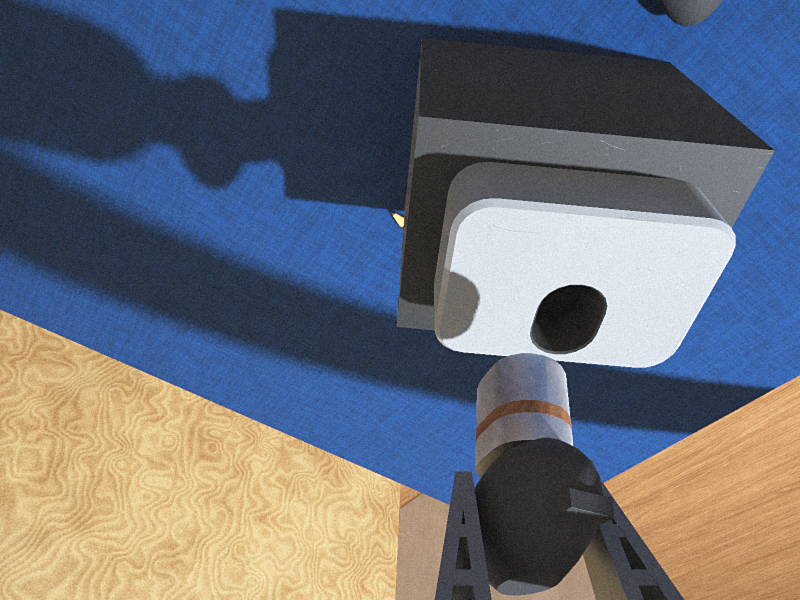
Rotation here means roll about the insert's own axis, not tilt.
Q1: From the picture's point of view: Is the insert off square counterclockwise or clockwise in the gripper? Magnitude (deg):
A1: clockwise, 16.9°

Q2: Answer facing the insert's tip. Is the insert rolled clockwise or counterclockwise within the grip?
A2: counterclockwise

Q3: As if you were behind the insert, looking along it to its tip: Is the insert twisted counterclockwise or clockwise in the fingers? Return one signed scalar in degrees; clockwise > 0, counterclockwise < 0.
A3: +16.9

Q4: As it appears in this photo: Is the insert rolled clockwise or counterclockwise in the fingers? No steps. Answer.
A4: clockwise
